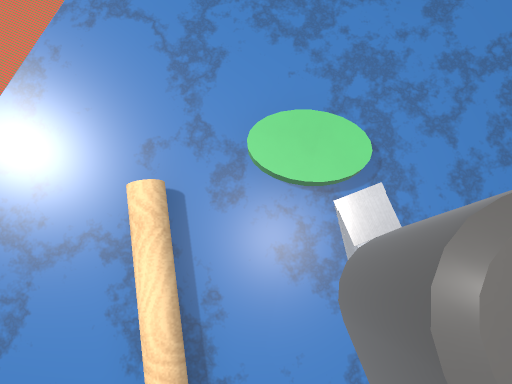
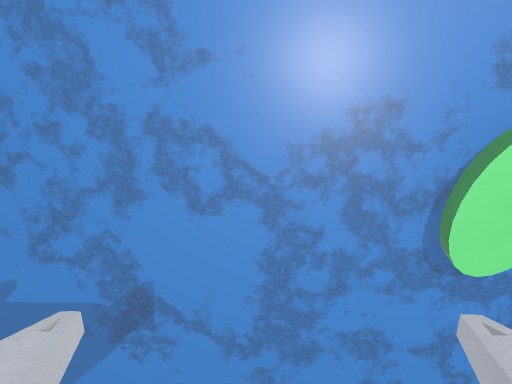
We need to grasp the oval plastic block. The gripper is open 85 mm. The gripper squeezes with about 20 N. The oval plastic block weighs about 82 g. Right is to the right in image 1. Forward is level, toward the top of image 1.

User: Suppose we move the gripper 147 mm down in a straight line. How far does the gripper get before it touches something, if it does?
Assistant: All the way
